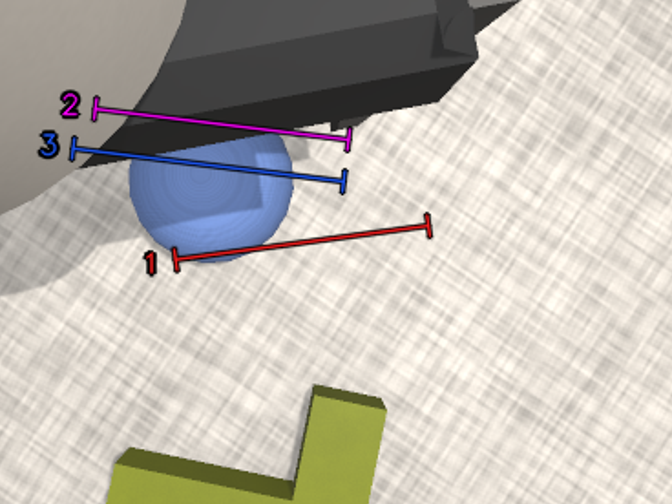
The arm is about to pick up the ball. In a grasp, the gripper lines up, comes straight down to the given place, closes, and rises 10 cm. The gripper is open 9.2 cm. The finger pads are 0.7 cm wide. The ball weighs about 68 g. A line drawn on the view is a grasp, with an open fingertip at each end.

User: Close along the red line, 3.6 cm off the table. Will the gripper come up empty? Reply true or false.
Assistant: true
